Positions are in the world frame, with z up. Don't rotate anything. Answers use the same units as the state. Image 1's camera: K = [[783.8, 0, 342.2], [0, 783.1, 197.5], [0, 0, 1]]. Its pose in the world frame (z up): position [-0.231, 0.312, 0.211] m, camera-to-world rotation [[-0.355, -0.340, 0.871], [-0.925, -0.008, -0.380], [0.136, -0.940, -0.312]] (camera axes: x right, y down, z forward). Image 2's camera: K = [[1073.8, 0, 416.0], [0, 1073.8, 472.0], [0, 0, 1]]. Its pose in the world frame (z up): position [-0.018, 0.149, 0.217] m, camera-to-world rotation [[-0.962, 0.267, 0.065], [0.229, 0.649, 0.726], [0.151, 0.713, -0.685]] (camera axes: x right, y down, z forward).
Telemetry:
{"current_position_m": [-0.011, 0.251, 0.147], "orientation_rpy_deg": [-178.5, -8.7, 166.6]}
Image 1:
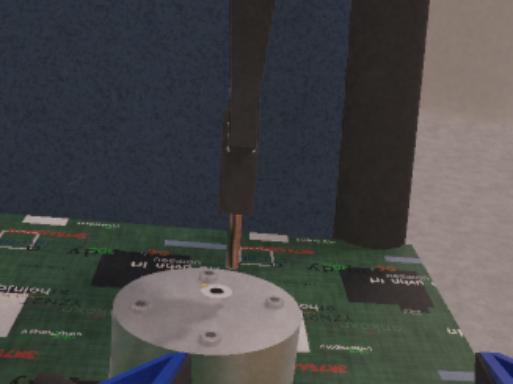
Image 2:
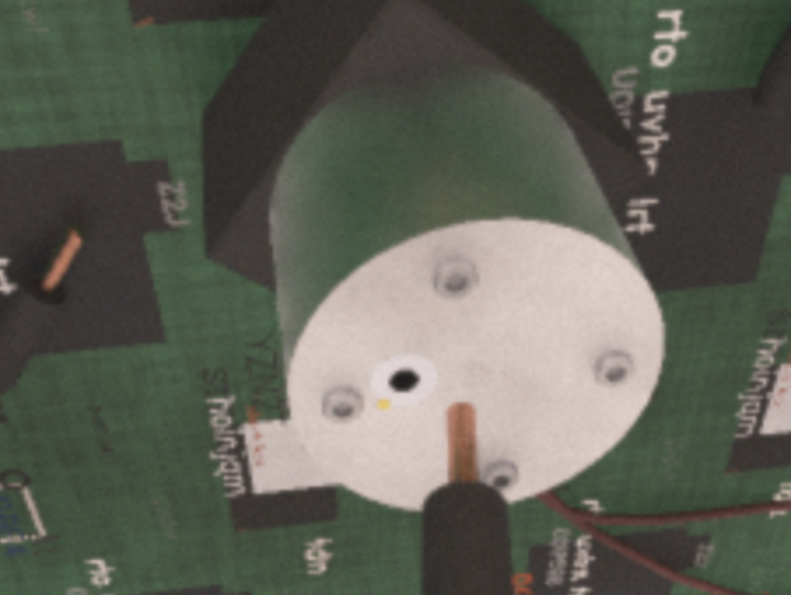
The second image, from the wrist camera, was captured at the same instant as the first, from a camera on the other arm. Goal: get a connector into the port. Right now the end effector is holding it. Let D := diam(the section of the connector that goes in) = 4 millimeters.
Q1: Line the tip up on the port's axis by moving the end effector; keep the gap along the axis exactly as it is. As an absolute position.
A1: [-0.004, 0.253, 0.147]
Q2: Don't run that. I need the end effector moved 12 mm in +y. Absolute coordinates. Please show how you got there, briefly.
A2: Now at [-0.011, 0.251, 0.147]
Move by [0.000, 0.012, 0.000]
x: -0.011 + 0.000 = -0.011
y: 0.251 + 0.012 = 0.263
z: 0.147 + 0.000 = 0.147
Final answer: [-0.011, 0.263, 0.147]
